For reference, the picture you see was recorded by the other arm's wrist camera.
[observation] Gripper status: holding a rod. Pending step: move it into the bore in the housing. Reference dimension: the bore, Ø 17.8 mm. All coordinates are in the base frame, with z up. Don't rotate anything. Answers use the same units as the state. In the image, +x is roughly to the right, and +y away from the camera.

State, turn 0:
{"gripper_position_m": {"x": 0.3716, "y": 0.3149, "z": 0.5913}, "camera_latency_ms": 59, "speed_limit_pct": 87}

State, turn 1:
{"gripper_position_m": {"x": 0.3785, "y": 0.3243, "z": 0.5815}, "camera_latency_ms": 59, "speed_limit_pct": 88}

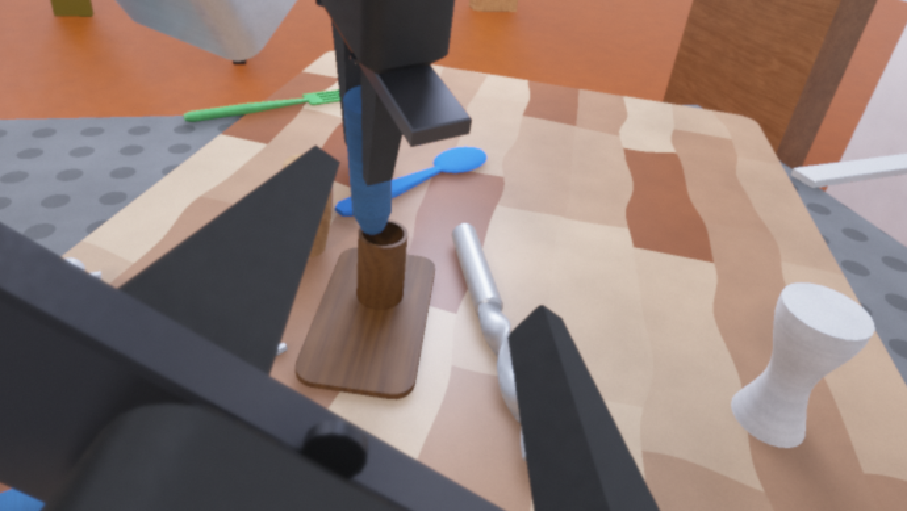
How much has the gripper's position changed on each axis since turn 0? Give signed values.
{"x": 0.0069, "y": 0.0094, "z": -0.0098}
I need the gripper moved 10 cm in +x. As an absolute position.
{"x": 0.4785, "y": 0.3243, "z": 0.5815}
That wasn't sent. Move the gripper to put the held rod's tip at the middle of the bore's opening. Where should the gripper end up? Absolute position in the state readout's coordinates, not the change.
{"x": 0.3835, "y": 0.3220, "z": 0.5799}
